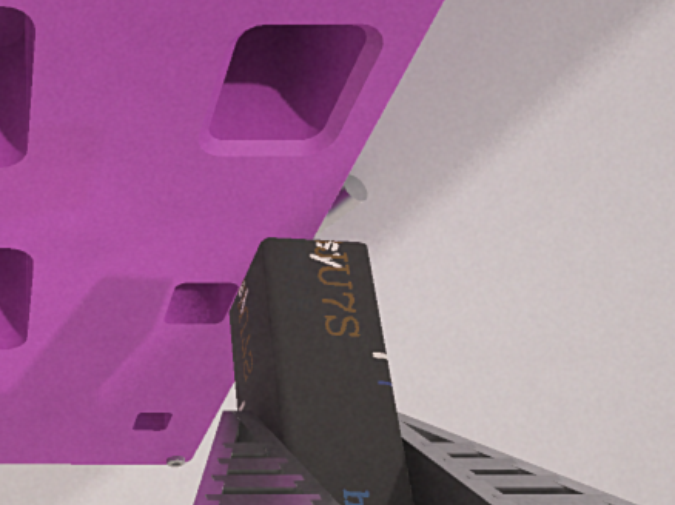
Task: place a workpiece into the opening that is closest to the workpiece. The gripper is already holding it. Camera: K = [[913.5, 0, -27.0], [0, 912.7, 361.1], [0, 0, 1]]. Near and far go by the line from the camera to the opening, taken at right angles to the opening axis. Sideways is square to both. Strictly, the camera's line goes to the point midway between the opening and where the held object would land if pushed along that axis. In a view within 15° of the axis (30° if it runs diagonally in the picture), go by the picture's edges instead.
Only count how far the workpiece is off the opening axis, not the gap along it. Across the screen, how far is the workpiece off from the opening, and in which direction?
3.9 mm to the left
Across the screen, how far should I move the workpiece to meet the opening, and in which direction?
3.9 mm to the right
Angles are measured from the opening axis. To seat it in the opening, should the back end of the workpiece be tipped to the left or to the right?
right
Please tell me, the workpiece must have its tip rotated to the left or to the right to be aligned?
To the left.
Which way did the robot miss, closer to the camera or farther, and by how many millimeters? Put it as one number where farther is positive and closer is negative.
+8.0 mm
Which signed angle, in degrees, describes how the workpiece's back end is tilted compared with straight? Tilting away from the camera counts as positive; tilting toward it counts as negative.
-3°
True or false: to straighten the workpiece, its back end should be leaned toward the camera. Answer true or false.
false
